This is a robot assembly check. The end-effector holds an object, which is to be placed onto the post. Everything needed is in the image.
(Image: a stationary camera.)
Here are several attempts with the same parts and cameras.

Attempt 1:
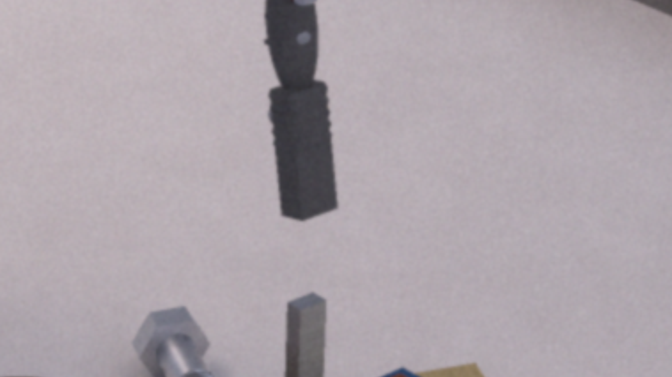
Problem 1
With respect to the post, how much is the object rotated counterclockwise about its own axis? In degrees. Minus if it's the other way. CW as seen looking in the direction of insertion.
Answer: 0
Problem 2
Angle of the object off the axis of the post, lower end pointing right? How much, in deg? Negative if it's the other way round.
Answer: 7
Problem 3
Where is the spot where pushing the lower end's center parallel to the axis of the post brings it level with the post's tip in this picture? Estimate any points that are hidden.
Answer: (306, 301)
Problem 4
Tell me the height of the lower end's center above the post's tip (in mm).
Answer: 30.9

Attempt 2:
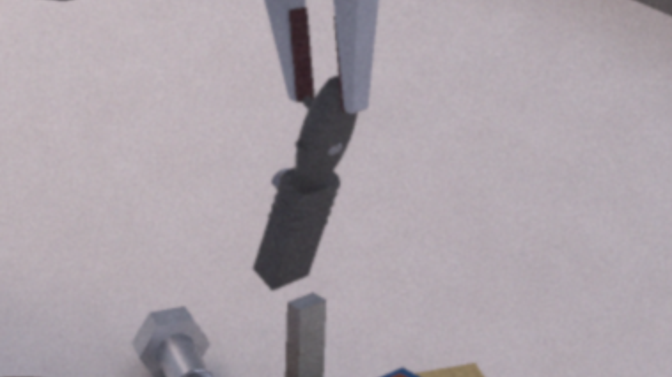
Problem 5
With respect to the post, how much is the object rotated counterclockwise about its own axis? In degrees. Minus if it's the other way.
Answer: 1
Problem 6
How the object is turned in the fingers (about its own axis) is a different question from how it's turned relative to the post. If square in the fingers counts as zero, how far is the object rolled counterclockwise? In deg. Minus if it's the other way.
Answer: 5
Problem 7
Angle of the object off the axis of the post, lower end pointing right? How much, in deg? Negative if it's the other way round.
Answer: -12
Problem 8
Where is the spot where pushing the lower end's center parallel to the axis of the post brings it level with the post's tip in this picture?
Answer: (279, 311)
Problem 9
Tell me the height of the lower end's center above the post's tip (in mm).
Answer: 13.4

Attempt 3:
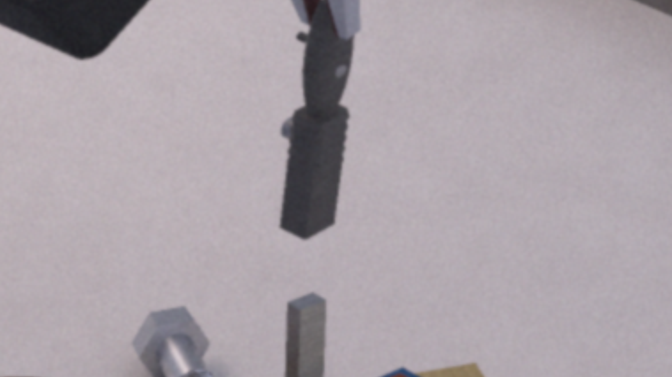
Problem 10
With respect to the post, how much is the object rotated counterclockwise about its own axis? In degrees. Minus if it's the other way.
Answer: 11
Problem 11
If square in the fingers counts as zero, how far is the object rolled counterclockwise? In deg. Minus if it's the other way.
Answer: 9
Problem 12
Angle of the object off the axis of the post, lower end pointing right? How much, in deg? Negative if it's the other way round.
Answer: -4
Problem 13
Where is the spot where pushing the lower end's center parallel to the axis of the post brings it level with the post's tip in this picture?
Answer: (304, 297)
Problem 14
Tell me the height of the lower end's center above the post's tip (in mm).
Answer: 24.8

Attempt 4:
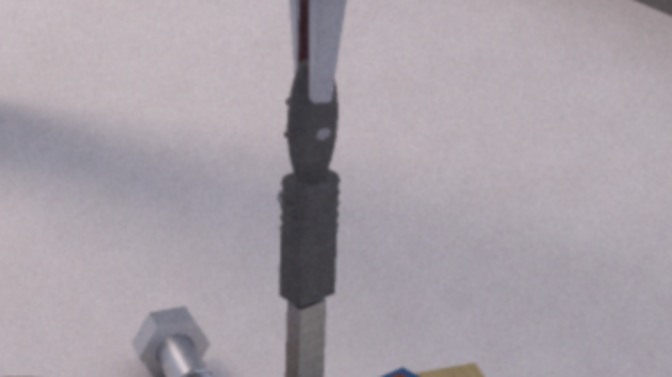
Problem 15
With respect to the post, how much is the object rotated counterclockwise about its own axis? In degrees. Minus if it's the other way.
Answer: 0
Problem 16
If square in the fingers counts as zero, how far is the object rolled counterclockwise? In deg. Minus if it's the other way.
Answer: 23
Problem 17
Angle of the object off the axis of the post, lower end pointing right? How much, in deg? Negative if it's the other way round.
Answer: 0
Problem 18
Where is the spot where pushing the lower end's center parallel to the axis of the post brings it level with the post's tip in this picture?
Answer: (306, 301)
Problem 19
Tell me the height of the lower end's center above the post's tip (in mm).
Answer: 2.2
